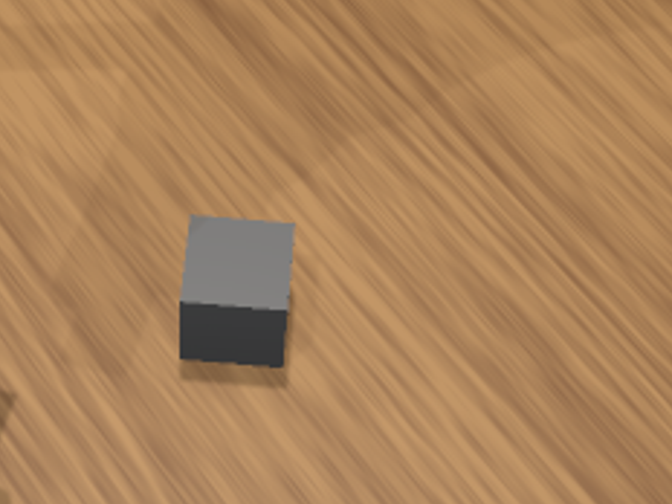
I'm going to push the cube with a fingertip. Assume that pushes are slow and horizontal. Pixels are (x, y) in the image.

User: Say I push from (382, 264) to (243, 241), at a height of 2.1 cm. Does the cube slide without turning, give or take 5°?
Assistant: No

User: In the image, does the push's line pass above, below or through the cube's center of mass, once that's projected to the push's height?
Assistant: Above it

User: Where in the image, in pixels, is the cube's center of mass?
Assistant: (236, 291)

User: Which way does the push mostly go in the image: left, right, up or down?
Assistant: left
